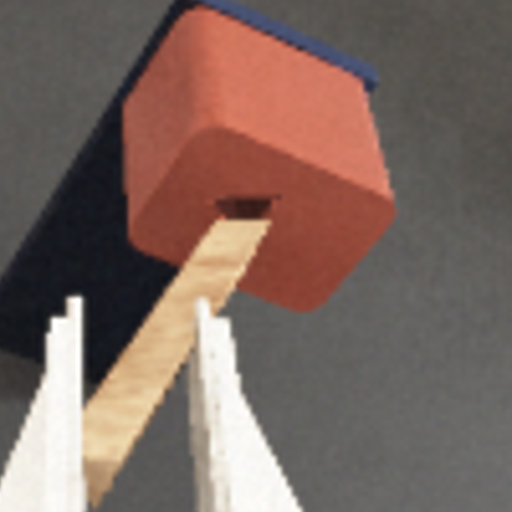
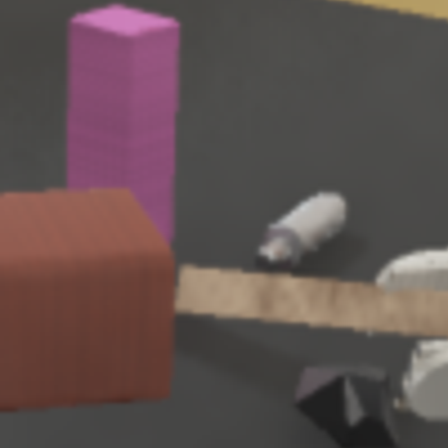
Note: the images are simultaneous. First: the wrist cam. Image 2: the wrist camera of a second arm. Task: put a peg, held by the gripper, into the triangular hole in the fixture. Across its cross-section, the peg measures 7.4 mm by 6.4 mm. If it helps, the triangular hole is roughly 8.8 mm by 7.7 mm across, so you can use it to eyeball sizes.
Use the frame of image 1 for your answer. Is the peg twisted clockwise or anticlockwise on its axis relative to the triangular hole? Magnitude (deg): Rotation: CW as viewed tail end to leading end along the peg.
Hard to tell from this view: probably between 7.0° clockwise and 22.0° anticlockwise. A closer look or another angle would help.

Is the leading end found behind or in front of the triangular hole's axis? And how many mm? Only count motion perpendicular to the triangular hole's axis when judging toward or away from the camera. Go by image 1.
behind, 0.1 mm
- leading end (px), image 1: [245, 234]
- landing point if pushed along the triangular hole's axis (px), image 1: [242, 214]
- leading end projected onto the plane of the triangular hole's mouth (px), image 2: [151, 297]
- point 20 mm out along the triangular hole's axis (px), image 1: [257, 313]
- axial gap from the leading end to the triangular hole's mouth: 4.2 mm
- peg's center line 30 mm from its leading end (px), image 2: [385, 315]
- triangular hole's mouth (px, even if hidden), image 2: [151, 297]
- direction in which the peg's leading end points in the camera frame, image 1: [0.38, -0.49, 0.78]
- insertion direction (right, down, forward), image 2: [-0.97, 0.10, -0.23]
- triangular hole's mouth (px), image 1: [243, 214]
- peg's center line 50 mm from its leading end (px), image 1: [116, 433]

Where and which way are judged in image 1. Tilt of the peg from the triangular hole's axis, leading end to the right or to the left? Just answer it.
right

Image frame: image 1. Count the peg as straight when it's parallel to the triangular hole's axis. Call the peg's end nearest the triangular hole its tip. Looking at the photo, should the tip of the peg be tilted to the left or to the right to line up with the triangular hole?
To the left.
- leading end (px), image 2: [179, 295]

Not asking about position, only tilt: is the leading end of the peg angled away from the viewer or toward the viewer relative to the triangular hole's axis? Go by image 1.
away

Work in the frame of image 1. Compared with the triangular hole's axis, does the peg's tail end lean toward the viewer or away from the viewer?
toward
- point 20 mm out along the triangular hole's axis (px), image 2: [282, 288]
